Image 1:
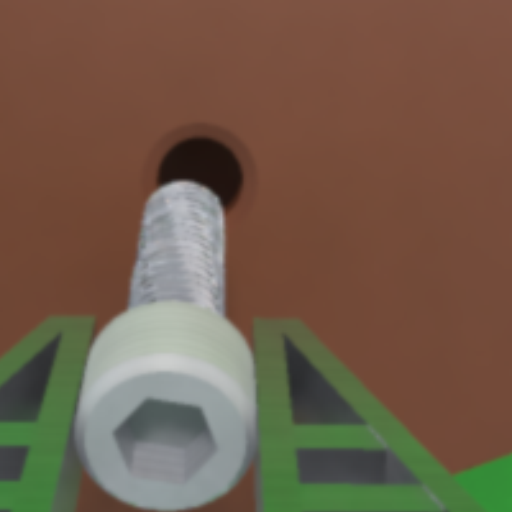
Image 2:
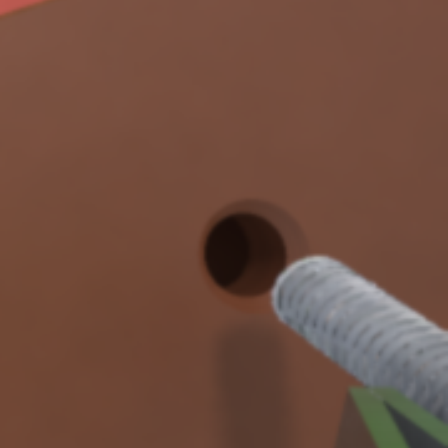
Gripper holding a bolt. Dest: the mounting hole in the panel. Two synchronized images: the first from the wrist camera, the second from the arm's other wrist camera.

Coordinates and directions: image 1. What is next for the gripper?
Tilt the bolt's tail end 19.8° up in the image, pivoting on its tip. Move the bolt 1.1 mm right and 1.8 mm up in the image. Then slide it straight in.

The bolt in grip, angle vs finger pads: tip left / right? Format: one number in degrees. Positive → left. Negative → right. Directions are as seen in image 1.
0.0

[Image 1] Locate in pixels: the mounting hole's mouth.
(199, 181)

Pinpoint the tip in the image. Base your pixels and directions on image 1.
(183, 217)

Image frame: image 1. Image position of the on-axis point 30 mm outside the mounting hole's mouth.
(195, 237)

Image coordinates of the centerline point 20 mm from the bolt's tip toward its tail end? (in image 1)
(169, 391)

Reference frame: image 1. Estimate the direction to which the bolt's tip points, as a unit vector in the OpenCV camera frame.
[-0.01, -0.26, 0.97]

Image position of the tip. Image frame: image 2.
(309, 291)

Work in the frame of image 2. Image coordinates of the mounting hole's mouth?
(254, 256)

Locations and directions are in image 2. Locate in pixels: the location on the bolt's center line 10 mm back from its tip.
(409, 362)

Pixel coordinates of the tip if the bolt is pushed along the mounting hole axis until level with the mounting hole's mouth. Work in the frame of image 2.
(242, 278)

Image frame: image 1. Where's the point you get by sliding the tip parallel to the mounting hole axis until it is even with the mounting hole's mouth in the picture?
(185, 204)
